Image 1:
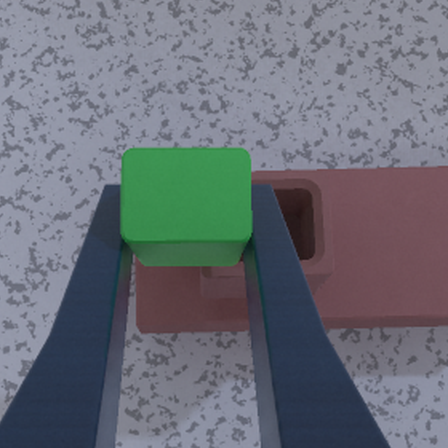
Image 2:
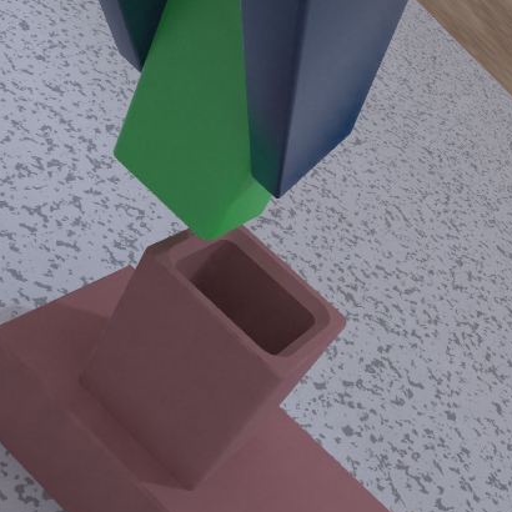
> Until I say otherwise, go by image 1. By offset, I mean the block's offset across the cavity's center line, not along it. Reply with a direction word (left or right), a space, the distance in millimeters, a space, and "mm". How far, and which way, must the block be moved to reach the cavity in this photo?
right 19 mm

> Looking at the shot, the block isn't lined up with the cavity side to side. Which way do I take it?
Right

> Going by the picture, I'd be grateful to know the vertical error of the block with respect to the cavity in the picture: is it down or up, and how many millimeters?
Down, 3 mm

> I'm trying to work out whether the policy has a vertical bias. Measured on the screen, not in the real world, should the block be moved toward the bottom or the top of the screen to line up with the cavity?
Top

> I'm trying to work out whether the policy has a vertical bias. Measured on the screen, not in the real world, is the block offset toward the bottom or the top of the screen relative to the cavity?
Bottom

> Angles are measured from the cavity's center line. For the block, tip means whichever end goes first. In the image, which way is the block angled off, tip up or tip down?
Tip up

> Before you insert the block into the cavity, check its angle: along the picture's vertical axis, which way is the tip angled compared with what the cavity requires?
Up

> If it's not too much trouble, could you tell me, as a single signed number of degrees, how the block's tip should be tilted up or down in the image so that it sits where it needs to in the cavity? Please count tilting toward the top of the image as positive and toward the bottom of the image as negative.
-5°
